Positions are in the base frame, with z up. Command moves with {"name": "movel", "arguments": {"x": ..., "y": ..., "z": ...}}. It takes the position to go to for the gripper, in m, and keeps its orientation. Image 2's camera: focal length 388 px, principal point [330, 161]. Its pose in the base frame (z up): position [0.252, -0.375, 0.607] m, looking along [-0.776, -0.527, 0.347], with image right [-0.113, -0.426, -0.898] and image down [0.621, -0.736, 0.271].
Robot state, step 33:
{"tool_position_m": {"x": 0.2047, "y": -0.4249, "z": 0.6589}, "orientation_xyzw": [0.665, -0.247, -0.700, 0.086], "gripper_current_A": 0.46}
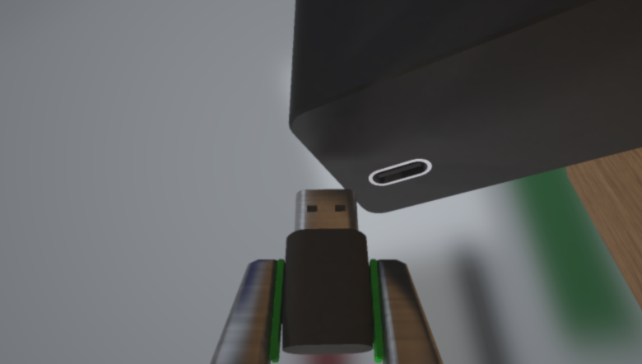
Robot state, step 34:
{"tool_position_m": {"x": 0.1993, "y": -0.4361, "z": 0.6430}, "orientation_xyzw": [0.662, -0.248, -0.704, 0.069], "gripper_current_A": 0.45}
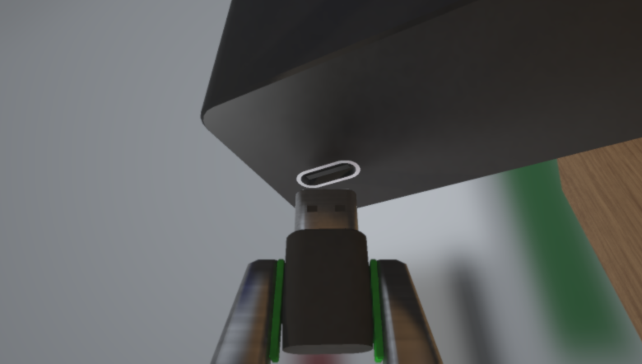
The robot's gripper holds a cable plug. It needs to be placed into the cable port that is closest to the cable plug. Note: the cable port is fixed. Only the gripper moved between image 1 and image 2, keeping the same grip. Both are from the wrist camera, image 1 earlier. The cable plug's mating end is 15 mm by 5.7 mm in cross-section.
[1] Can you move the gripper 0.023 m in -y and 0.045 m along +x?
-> {"name": "movel", "arguments": {"x": 0.2443, "y": -0.4591, "z": 0.6430}}

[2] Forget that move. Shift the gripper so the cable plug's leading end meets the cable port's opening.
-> {"name": "movel", "arguments": {"x": 0.1926, "y": -0.4353, "z": 0.6430}}
